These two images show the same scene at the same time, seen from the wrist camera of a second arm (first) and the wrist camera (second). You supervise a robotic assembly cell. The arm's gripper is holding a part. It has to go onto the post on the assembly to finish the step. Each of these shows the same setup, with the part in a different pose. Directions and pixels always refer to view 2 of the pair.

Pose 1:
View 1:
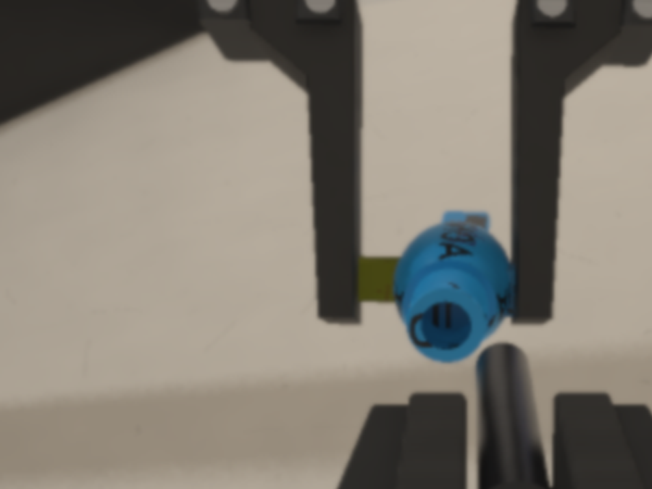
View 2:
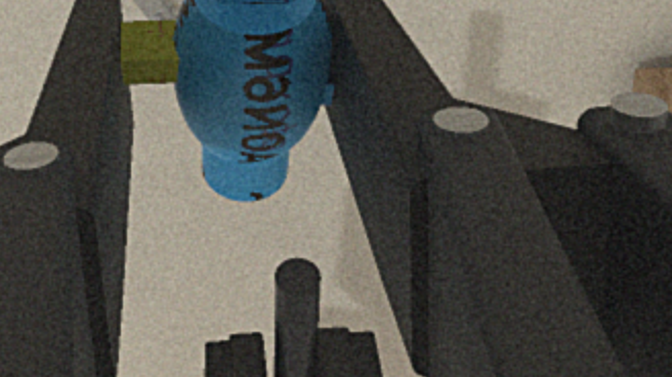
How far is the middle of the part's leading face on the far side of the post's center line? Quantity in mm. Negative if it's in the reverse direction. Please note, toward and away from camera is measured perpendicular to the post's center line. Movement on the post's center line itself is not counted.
0
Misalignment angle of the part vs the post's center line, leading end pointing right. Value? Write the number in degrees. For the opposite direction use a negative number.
-3
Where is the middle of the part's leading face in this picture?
x=244, y=167
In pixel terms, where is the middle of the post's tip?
x=297, y=276

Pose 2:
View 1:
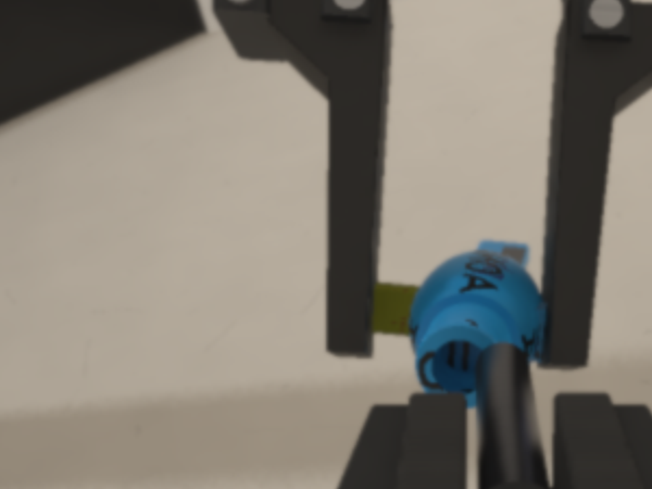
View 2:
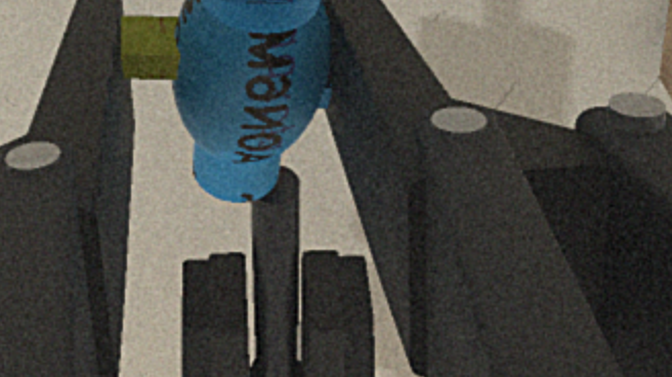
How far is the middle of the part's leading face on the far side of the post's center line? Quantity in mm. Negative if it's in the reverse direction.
1
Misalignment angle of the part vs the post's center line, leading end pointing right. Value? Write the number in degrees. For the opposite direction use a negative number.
-7
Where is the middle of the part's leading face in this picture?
x=235, y=168
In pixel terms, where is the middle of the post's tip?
x=275, y=184
